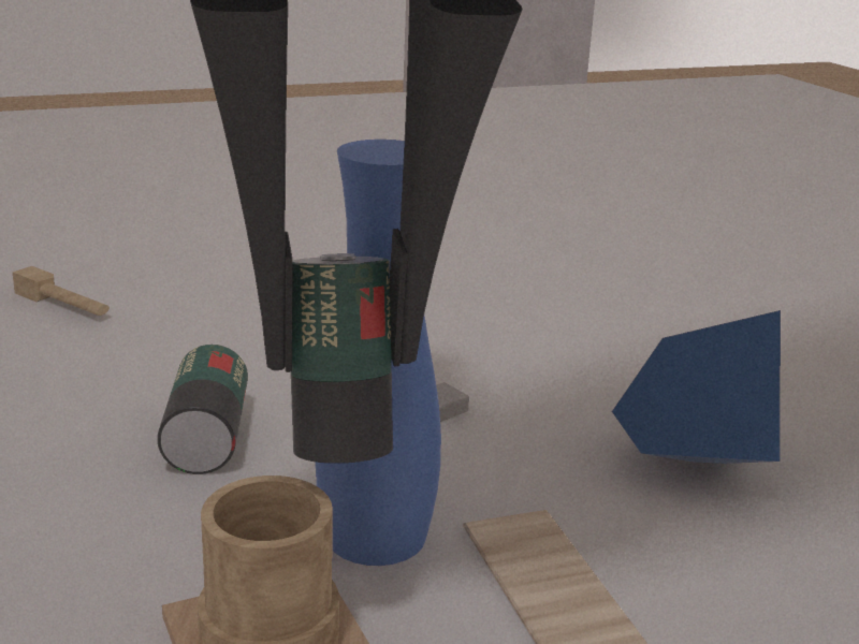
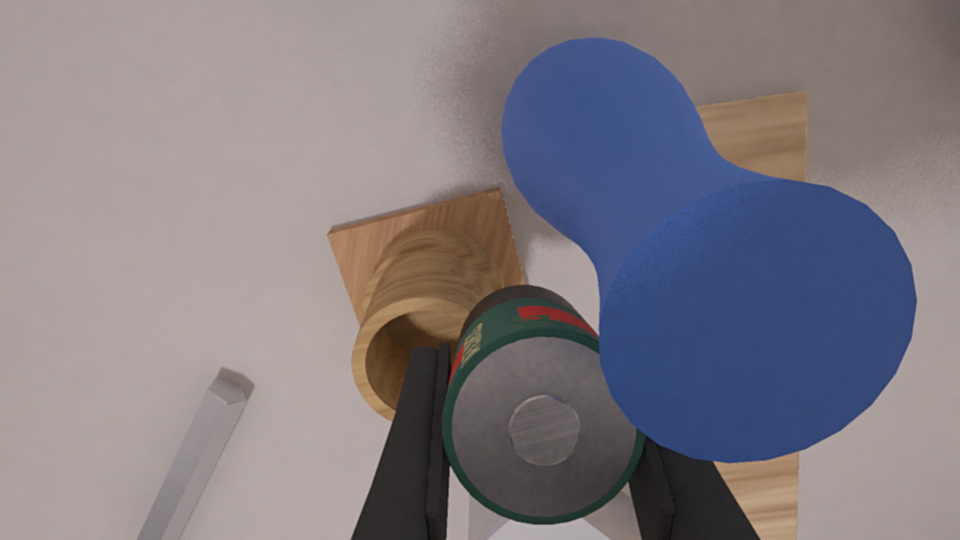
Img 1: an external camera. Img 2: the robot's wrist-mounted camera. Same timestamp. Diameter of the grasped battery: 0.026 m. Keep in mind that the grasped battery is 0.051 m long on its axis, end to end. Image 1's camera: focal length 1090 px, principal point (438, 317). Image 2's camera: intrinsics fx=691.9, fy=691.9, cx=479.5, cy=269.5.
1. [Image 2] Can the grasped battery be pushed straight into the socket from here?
No. Tilt the grasped battery's back end 16.4 deg away from the camera, pivoting on its tip. Move the grasped battery 20 mm left and 10 mm away from the camera. Then push it straight in.
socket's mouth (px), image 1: (267, 509)
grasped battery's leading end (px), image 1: (343, 451)
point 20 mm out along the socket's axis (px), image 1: (265, 441)
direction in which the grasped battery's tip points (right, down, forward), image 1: [0.02, 0.99, 0.13]
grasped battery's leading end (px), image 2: (523, 349)
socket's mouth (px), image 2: (426, 366)
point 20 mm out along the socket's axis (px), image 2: (418, 418)
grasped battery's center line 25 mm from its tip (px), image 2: (531, 379)
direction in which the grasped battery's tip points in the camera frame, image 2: [0.01, -0.09, 1.00]
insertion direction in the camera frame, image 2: [0.00, -0.36, 0.93]
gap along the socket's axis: 10 mm
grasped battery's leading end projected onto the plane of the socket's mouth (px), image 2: (520, 326)
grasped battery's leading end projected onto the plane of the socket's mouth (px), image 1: (343, 484)

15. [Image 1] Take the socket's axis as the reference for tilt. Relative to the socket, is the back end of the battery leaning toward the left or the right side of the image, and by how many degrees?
Toward the left side, 1.6 degrees

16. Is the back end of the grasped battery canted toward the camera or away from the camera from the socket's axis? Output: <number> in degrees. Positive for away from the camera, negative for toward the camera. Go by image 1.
16.4

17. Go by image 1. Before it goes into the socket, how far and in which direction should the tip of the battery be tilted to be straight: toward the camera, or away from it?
16.4° away from the camera
